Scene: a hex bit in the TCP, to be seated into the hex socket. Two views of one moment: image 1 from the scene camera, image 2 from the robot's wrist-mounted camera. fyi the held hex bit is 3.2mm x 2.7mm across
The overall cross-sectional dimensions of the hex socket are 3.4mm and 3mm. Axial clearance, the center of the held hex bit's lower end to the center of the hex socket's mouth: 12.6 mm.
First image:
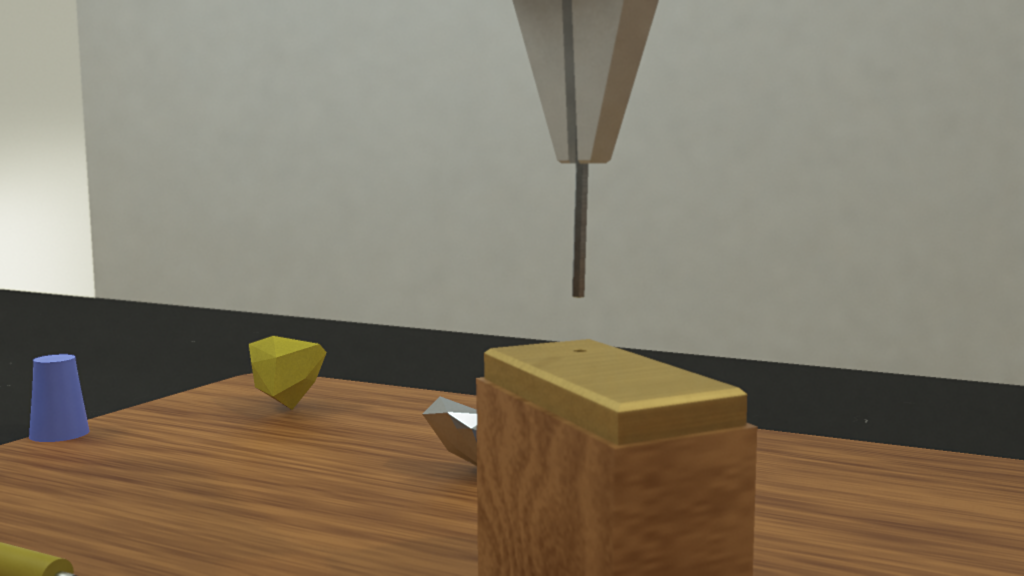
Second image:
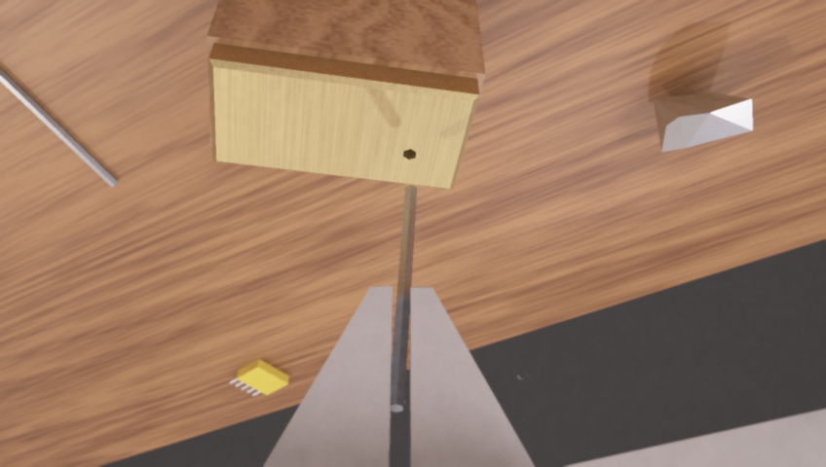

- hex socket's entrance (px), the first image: (579, 350)
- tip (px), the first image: (578, 296)
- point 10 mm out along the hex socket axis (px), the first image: (580, 307)
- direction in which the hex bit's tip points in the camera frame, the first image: [-0.02, 0.98, 0.17]
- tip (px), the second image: (411, 189)
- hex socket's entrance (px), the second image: (409, 154)
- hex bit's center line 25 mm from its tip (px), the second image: (405, 272)
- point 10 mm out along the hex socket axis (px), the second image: (409, 183)
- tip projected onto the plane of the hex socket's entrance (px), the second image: (411, 153)
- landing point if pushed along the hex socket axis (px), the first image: (577, 350)

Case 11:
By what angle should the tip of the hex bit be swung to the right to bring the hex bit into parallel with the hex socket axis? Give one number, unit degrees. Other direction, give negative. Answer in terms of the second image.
-2.7

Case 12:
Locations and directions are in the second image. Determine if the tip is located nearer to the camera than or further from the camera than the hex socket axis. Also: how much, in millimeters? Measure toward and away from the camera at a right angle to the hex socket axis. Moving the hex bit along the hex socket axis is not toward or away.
0.4 mm nearer

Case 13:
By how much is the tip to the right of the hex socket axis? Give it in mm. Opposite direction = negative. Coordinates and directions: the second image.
0.3

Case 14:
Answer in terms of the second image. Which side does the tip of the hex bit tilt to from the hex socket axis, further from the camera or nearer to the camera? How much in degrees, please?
0.4° further

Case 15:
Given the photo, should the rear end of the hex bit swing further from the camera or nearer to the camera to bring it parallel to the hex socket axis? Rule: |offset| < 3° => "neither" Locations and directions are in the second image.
neither

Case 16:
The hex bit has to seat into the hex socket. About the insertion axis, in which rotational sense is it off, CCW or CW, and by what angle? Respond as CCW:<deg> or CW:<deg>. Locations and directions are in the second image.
CCW:8.3

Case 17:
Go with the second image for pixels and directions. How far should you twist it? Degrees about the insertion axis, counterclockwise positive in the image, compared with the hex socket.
-8.3
